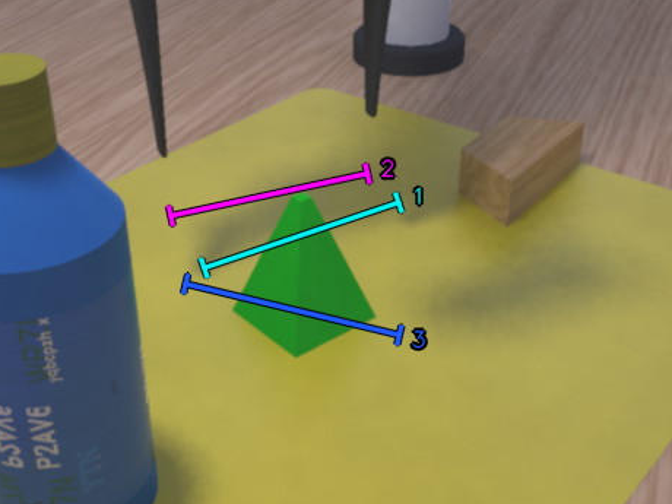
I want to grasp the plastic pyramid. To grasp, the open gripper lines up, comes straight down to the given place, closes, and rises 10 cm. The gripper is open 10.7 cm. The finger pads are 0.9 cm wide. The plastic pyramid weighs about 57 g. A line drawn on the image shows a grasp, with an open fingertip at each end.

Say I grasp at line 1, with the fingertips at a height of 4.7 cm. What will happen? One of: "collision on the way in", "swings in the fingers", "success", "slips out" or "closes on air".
success
